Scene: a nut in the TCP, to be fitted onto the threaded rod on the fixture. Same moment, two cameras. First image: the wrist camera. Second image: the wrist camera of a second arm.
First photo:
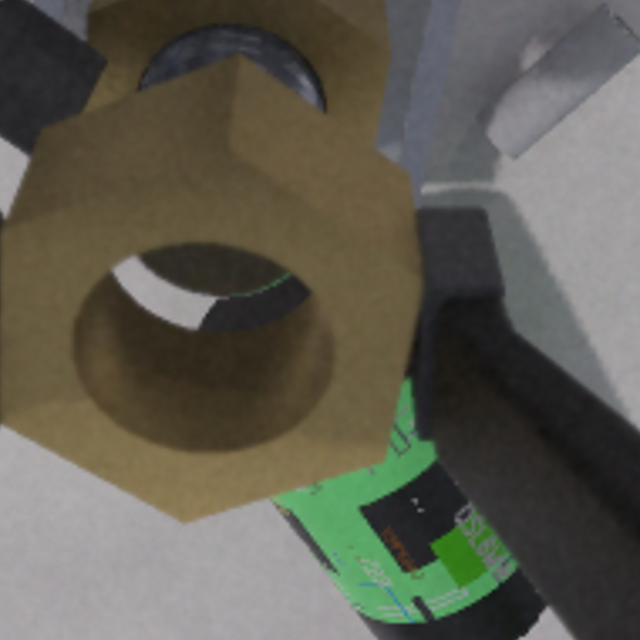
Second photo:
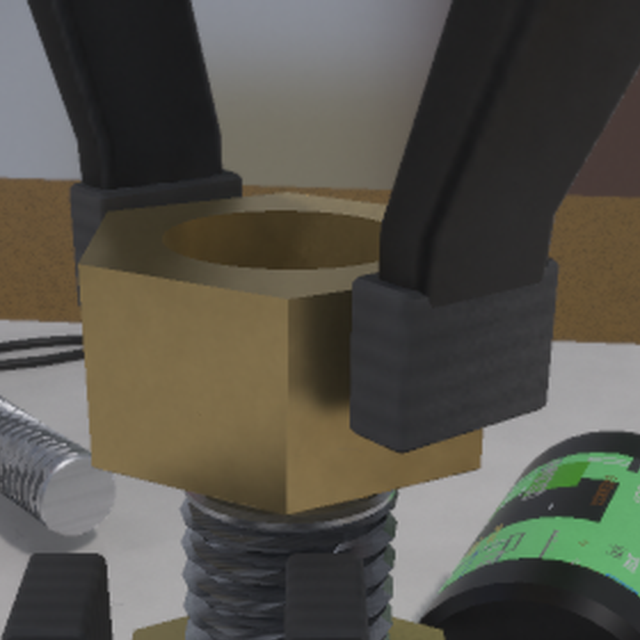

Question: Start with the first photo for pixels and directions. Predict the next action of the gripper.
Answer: It's lined up and straight, so push it straight on.

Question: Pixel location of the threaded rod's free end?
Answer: [218, 216]

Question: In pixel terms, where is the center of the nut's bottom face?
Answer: [218, 239]

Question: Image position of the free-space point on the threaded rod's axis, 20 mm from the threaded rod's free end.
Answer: [205, 321]

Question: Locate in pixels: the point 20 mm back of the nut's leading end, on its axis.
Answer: [204, 351]

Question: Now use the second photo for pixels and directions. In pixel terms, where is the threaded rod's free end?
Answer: [289, 473]

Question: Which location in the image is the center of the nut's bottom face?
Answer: [287, 429]

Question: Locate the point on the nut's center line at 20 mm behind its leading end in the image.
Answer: [287, 241]

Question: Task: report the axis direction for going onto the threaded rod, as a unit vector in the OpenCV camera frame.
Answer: [-0.02, 0.90, 0.45]

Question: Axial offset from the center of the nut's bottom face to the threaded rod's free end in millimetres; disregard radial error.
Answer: 5.0 mm

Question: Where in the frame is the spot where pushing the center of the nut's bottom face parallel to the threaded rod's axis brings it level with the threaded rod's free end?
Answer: [287, 472]

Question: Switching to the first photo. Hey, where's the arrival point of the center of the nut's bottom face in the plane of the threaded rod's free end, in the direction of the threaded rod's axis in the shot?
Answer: [221, 215]

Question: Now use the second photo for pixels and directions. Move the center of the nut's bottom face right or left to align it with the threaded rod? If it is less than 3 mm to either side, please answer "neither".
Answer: neither
